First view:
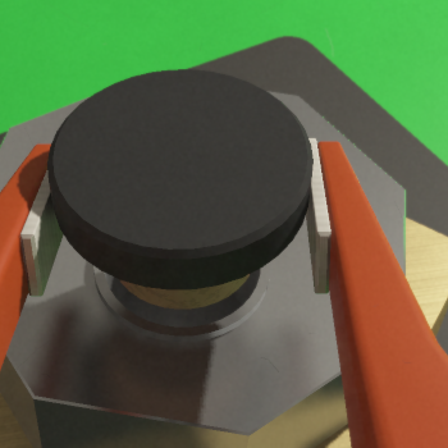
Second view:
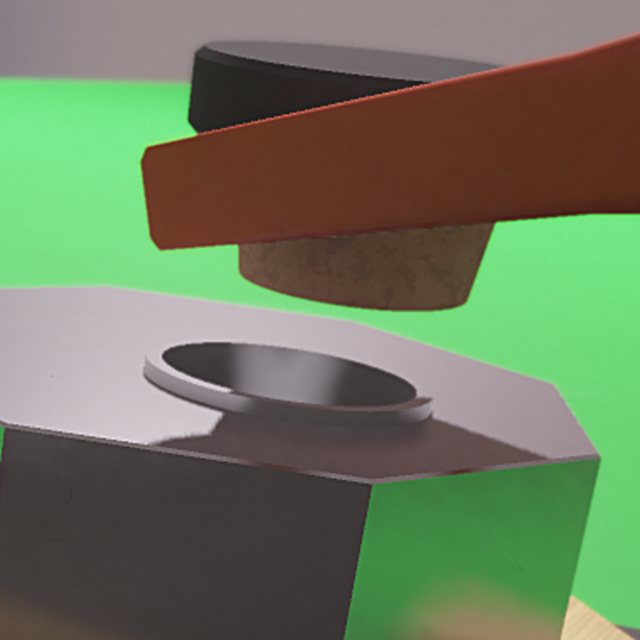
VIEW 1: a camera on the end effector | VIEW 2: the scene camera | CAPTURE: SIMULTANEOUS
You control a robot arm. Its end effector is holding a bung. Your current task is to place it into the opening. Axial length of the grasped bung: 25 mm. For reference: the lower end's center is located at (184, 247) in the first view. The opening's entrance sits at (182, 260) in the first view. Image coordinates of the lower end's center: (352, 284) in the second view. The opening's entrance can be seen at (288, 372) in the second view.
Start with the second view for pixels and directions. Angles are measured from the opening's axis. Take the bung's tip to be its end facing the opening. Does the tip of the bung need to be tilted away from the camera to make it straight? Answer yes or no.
no

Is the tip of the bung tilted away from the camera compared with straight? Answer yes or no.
yes

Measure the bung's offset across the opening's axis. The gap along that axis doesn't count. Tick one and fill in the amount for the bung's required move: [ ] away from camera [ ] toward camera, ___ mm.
Away from camera, 4 mm

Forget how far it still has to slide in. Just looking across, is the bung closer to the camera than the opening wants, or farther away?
closer
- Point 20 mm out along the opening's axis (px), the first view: (186, 190)
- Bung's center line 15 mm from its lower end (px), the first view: (182, 191)
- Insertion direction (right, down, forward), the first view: [-0.08, 0.72, 0.68]
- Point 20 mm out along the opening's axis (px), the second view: (316, 205)
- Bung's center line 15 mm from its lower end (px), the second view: (372, 153)
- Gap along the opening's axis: 12 mm
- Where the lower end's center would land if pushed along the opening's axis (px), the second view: (334, 385)
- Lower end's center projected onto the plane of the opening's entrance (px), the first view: (182, 288)
